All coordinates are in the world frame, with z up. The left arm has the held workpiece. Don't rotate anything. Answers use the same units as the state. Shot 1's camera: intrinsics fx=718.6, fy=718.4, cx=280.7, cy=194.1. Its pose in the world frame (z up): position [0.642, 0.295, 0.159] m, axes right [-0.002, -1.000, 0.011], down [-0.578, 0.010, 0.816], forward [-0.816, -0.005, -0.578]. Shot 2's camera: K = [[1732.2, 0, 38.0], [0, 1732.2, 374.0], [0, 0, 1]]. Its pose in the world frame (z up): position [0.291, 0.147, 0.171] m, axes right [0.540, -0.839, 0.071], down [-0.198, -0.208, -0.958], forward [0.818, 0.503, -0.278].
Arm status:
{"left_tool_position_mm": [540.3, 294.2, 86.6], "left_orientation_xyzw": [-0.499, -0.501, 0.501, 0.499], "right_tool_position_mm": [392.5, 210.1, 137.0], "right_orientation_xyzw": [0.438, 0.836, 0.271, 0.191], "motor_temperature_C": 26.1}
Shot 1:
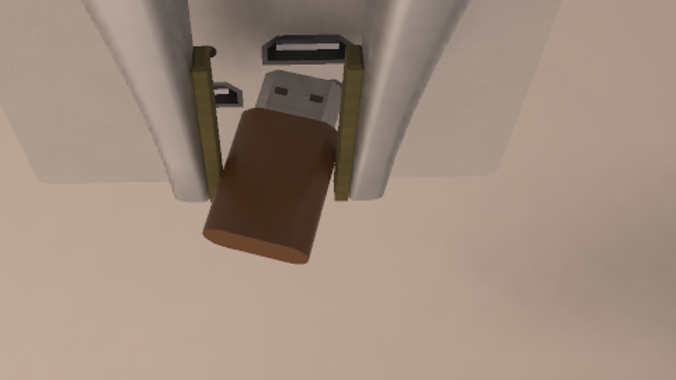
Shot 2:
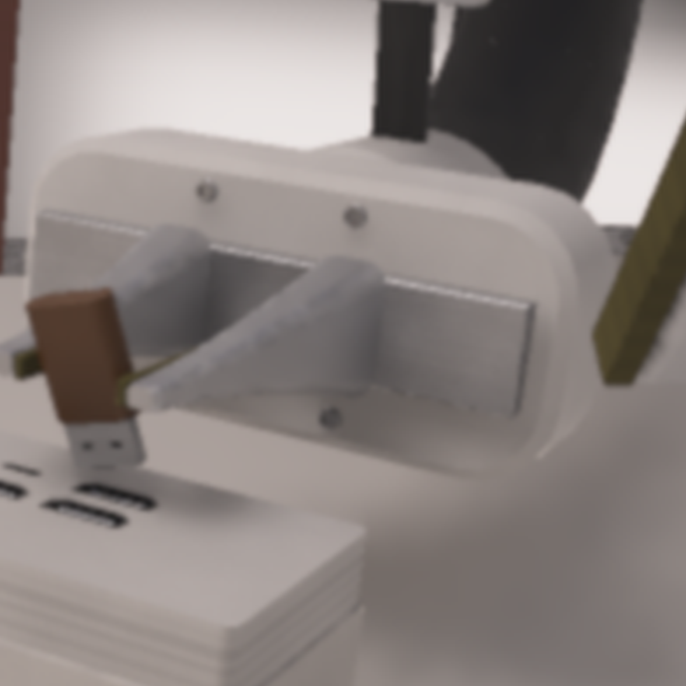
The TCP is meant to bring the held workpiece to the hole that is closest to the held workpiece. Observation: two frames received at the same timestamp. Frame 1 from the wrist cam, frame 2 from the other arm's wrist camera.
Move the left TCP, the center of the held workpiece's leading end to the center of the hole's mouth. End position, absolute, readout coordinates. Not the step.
[541.4, 293.5, 79.9]
